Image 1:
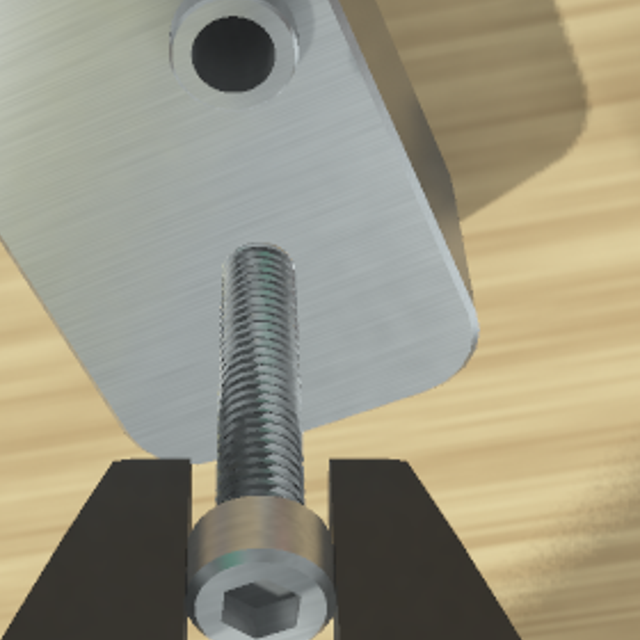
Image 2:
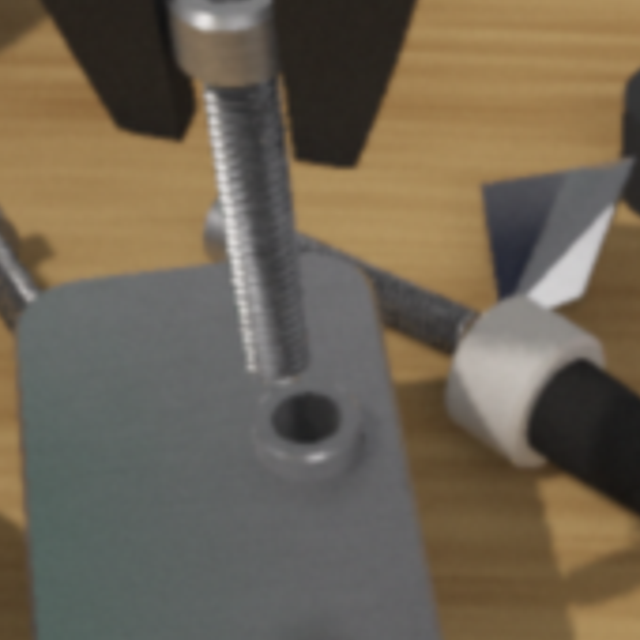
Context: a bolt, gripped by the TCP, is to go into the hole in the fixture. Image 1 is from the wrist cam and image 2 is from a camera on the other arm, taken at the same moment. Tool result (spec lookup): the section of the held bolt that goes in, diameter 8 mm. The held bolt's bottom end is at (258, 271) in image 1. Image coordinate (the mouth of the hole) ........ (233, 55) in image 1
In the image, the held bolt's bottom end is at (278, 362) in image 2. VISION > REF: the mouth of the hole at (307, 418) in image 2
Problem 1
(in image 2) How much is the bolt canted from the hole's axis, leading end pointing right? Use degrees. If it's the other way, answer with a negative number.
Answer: 0
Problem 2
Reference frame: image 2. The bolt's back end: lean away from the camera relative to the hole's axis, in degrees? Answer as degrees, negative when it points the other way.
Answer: 0
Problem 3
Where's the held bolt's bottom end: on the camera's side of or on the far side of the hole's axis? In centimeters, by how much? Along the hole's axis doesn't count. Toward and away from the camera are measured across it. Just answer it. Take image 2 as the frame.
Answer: Camera's side, 1.4 cm
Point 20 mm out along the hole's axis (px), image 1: (231, 146)
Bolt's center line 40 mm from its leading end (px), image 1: (260, 537)
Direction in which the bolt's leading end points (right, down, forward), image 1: [0.00, -0.62, 0.79]
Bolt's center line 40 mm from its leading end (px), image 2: (238, 59)
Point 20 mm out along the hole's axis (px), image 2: (292, 296)
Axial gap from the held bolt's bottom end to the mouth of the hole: 2.2 cm
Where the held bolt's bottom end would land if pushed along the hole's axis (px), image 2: (296, 497)
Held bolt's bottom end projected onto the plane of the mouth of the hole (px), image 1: (258, 161)
